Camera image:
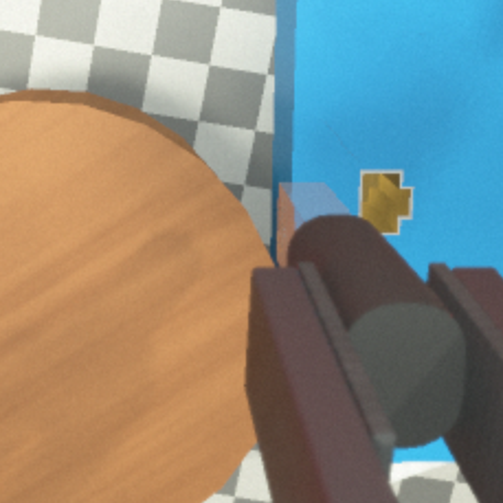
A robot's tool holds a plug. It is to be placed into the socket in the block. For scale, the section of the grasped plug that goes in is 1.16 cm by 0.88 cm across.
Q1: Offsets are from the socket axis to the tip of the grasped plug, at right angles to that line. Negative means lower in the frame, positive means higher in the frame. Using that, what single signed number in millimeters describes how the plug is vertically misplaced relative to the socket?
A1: +10.4 mm
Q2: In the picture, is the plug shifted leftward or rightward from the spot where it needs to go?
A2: It's shifted leftward.
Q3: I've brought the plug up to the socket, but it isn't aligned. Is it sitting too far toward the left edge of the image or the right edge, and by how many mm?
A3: The left edge, 24.6 mm
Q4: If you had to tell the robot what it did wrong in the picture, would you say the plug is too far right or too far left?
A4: I'd say it's too far left.
